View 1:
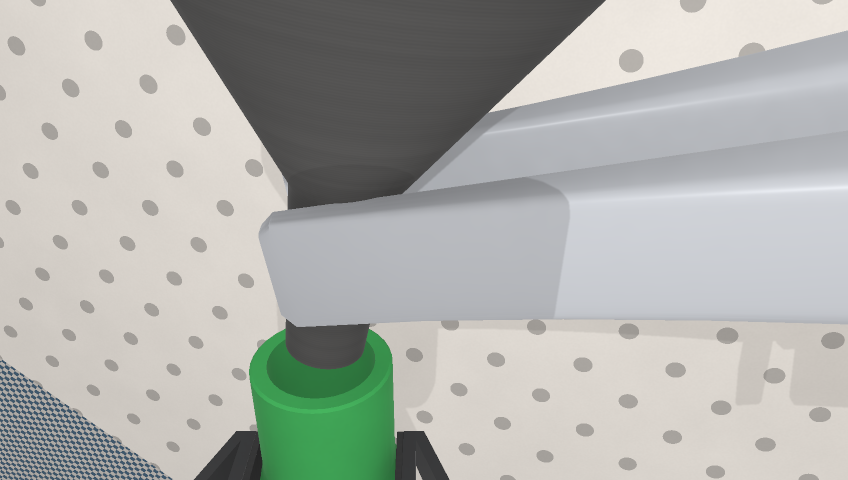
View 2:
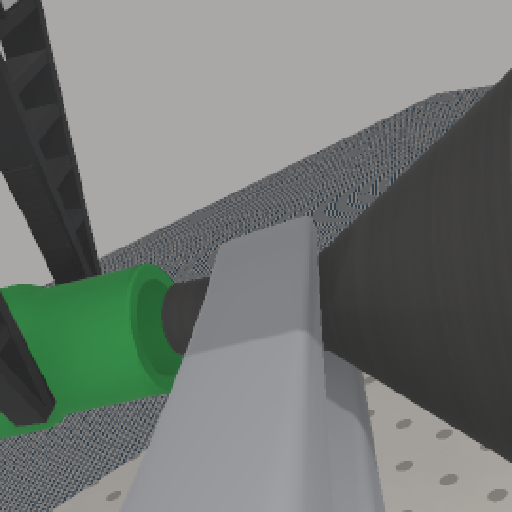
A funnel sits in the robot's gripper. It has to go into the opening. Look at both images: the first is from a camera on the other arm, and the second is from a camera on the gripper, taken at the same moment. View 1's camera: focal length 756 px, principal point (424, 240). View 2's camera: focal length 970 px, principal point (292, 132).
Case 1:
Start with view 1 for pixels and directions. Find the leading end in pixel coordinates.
(325, 343)
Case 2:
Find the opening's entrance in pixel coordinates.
(321, 360)
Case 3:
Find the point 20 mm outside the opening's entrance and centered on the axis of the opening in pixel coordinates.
(310, 243)
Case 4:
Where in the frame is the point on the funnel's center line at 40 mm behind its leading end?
(358, 70)
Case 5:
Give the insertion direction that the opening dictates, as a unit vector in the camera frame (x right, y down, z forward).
[0.00, 0.86, 0.52]
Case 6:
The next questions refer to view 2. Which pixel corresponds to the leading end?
(181, 318)
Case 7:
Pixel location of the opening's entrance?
(161, 326)
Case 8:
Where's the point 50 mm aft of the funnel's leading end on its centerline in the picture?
(492, 283)
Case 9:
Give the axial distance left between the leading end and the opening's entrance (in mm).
4.5 mm
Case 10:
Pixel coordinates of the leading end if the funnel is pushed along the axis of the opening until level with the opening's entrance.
(156, 324)
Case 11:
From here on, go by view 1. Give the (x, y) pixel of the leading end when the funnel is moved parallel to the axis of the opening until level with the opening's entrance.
(327, 367)
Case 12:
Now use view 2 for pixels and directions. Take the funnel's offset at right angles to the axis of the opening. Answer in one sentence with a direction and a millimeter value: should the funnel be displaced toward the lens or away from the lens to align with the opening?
It should be displaced 1.7 mm away from the lens.
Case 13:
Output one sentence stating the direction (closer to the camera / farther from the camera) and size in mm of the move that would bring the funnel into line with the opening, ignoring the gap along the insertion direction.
Move it 1.7 mm farther from the camera.
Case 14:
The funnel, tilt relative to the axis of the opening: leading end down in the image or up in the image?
up
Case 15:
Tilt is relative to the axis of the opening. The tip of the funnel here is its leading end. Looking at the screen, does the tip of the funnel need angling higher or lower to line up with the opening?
Lower
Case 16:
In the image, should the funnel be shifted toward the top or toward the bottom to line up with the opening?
Toward the bottom
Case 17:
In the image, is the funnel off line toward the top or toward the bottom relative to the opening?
Toward the top
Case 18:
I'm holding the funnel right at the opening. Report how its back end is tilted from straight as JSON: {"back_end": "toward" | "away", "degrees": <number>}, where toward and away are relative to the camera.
{"back_end": "toward", "degrees": 7}
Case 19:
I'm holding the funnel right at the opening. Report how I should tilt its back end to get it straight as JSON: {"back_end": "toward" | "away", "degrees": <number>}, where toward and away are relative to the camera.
{"back_end": "away", "degrees": 7}
